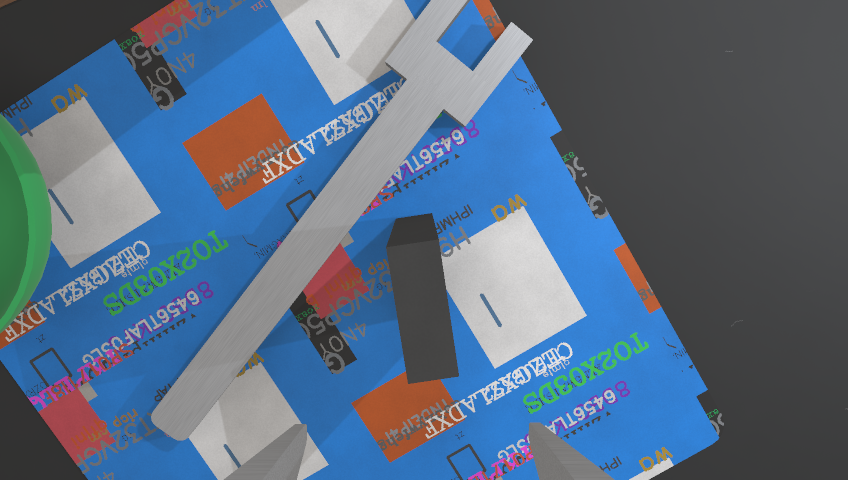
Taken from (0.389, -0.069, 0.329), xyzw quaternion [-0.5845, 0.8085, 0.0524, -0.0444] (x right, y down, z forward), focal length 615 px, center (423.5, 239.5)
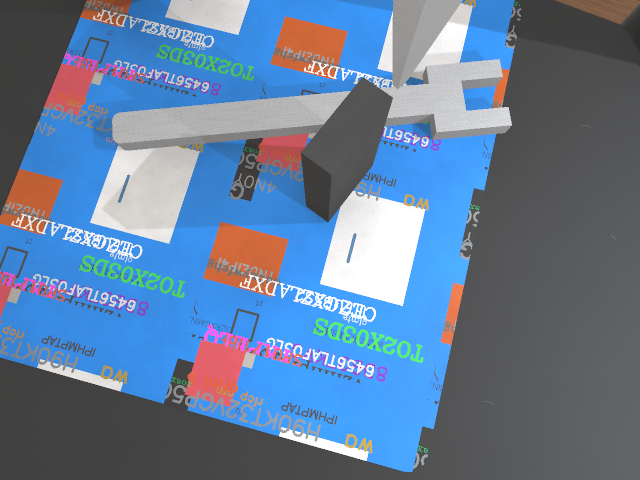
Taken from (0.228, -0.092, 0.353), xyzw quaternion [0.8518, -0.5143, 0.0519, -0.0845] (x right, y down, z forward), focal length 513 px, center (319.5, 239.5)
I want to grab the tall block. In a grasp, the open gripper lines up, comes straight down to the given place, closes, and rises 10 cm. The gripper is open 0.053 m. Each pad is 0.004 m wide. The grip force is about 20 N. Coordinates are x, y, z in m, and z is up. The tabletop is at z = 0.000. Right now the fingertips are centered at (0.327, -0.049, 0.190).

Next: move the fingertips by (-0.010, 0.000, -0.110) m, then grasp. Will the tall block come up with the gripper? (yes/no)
yes

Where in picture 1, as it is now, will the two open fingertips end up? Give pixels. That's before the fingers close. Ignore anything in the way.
(362, 335) and (489, 334)

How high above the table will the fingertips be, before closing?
0.080 m

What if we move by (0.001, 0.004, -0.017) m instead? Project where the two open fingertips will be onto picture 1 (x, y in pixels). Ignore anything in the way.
(302, 404) and (500, 403)

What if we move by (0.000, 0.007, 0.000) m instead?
(277, 440) and (499, 439)

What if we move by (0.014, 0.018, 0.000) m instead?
(214, 402) and (438, 401)

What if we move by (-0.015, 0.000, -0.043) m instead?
(347, 412) and (517, 411)

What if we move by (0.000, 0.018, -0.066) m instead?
(292, 362) and (446, 361)

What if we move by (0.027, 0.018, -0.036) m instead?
(238, 310) and (420, 310)

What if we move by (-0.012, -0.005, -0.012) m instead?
(348, 447) and (552, 446)

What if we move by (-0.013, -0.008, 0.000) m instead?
(358, 469) and (577, 468)
